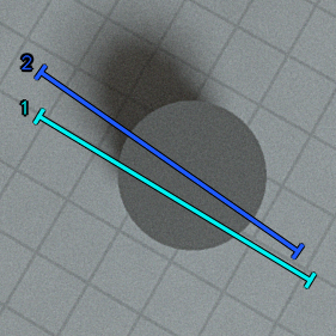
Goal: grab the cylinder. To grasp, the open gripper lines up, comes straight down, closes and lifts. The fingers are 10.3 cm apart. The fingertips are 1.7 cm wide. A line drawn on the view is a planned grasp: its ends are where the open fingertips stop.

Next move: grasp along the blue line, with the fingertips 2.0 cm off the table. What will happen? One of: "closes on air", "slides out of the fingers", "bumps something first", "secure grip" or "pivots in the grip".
secure grip
